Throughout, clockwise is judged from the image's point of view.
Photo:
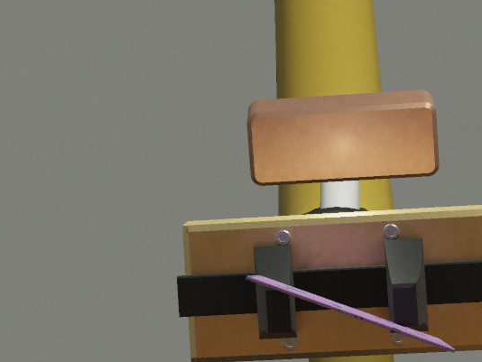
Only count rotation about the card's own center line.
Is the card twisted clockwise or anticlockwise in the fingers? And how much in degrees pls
Clockwise, 22°
